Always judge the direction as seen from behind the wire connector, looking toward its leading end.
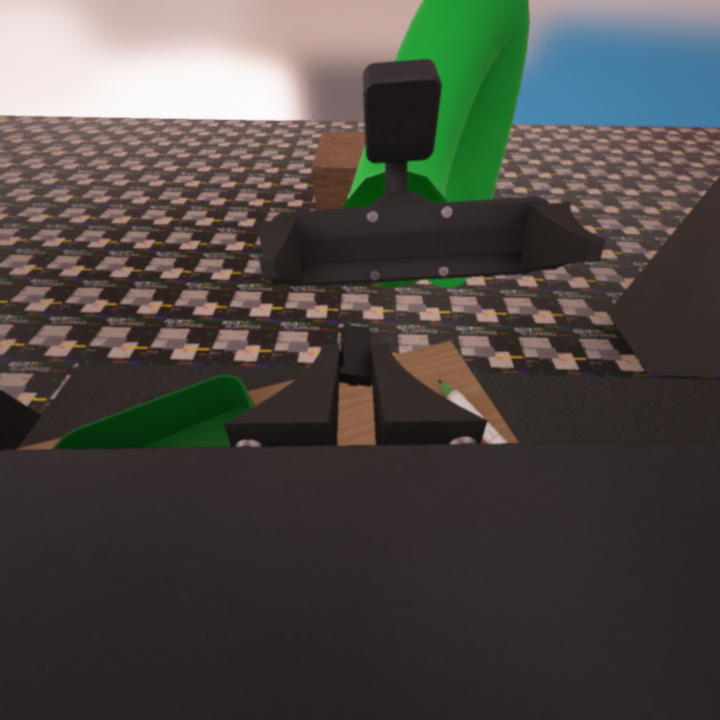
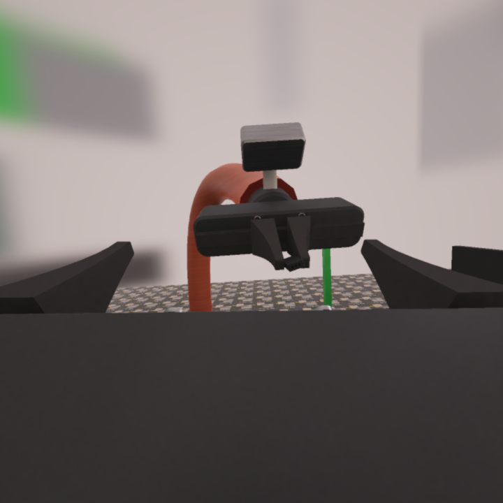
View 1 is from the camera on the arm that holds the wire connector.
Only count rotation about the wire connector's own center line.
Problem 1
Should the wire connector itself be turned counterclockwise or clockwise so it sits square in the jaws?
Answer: counterclockwise
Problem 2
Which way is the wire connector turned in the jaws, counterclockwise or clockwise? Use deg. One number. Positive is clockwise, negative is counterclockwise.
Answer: 16
